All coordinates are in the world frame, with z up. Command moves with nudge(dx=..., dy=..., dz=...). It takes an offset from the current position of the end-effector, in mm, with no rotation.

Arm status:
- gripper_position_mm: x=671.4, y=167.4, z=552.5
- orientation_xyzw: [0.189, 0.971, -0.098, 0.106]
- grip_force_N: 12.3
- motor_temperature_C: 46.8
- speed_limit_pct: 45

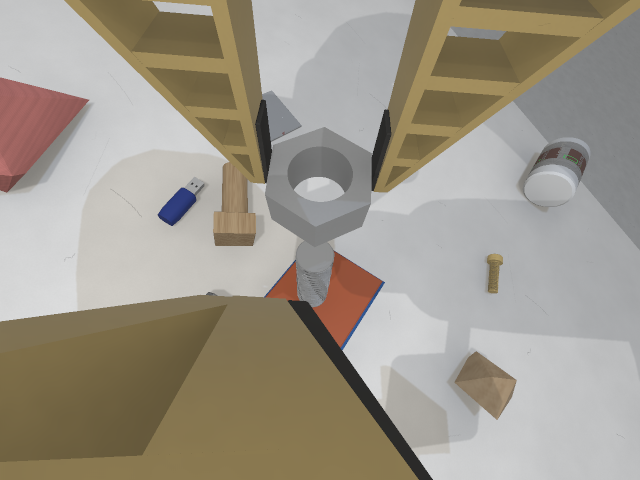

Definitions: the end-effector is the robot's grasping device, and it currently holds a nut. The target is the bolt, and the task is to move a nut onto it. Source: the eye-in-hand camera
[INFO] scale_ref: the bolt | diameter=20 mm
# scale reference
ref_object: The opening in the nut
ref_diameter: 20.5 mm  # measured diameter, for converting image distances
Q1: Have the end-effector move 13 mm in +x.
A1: nudge(dx=13.0, dy=0.0, dz=0.0)
